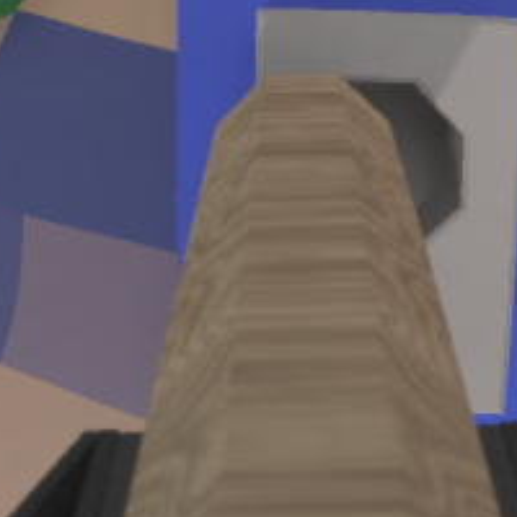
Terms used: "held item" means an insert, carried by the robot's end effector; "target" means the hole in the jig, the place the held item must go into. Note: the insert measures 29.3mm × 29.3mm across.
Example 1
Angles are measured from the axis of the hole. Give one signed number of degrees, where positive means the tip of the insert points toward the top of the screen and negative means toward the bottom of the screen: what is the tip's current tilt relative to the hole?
9
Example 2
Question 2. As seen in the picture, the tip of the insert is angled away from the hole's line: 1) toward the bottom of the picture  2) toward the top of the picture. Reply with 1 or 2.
2
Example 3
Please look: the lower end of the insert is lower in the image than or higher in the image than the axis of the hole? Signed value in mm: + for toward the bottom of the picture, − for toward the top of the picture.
-2.3
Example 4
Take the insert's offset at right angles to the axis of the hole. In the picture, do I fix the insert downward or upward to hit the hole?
Fix it downward in the picture.
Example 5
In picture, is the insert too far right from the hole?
No
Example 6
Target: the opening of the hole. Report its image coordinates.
(376, 169)
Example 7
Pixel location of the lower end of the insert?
(303, 157)
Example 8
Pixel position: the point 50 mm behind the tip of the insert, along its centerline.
(306, 270)
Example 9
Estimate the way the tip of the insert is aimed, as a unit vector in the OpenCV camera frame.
[0.01, -0.48, 0.88]
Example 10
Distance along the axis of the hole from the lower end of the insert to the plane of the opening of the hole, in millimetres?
Hard to tell from nearly end-on: about 0 to 15 mm. A look from the side would help.
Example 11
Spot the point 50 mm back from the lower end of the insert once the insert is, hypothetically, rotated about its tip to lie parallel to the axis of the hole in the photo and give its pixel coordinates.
(299, 210)
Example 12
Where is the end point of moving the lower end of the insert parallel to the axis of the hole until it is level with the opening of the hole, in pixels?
(303, 155)
